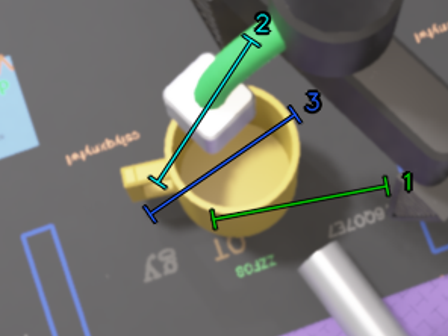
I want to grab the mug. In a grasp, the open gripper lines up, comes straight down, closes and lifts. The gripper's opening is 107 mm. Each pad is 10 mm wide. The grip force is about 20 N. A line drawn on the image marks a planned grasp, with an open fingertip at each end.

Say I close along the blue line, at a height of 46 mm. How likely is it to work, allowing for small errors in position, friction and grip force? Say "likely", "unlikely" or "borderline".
likely
